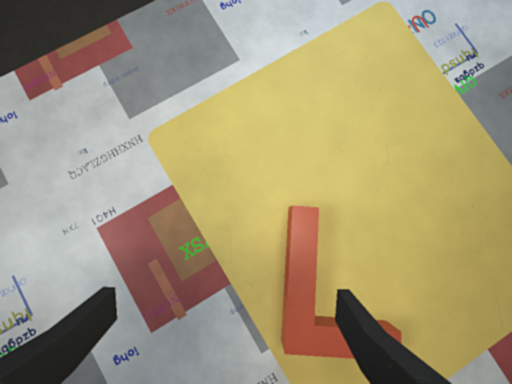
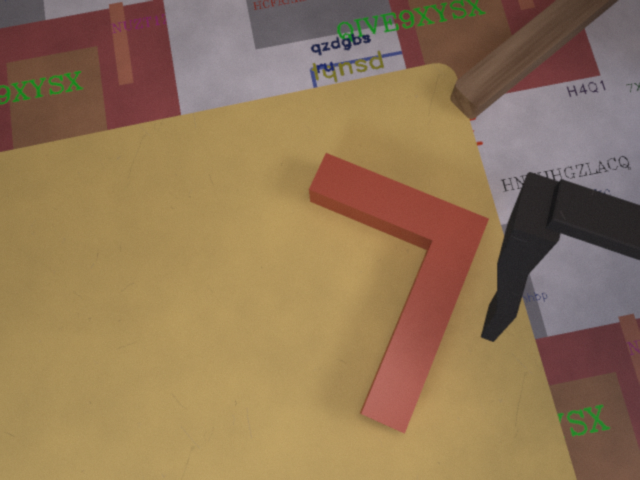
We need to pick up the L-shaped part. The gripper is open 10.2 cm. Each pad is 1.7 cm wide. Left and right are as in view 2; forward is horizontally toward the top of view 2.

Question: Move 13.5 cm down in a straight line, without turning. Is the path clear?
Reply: Yes.
